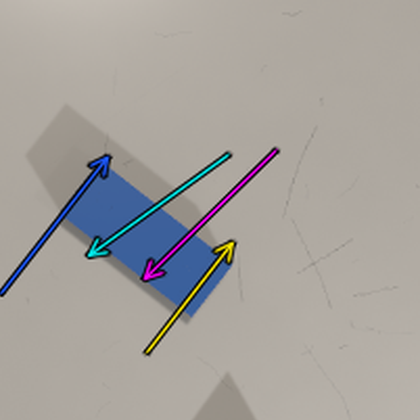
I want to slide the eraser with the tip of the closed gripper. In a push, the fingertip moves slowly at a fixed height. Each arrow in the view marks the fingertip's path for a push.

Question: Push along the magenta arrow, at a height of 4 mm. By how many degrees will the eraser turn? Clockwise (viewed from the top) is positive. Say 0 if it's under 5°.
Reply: 51
